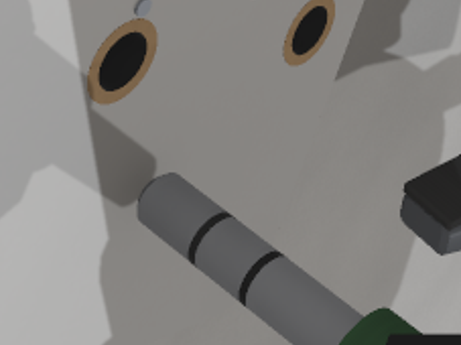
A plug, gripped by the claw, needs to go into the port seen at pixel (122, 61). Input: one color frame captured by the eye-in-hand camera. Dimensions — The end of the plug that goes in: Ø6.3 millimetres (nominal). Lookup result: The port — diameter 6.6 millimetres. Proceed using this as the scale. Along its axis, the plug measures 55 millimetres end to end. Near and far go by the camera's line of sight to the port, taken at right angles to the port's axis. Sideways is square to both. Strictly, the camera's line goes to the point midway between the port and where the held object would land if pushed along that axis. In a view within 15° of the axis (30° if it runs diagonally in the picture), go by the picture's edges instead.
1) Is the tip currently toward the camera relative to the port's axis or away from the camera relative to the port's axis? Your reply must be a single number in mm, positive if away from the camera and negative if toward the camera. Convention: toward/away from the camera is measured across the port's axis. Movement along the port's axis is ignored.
+17.0
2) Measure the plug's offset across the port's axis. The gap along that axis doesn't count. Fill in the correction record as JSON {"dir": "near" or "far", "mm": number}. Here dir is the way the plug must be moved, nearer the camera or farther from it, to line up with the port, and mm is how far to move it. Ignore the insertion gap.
{"dir": "near", "mm": 17.0}
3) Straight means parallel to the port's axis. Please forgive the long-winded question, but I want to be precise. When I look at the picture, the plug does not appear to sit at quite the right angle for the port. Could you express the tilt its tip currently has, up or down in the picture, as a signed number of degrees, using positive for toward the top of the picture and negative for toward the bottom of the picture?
+3°
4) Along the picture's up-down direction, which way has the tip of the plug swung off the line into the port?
Upward
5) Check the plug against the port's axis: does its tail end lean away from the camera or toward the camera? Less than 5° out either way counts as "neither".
neither
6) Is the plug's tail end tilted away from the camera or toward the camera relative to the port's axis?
Toward
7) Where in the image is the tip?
[153, 193]
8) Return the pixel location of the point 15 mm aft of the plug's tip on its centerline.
[251, 270]
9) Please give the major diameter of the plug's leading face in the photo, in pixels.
42
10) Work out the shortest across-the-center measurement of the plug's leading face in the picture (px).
22
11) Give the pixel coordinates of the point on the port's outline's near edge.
[107, 50]
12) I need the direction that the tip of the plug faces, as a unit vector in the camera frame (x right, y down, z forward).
[-0.76, -0.43, 0.49]
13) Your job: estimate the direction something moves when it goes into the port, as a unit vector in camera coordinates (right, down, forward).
[-0.80, -0.41, 0.43]
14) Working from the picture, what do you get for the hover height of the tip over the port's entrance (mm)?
1.8
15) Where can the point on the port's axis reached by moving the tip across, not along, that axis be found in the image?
[135, 69]
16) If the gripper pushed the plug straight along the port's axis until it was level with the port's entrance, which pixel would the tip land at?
[141, 185]
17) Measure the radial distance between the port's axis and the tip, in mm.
19.4
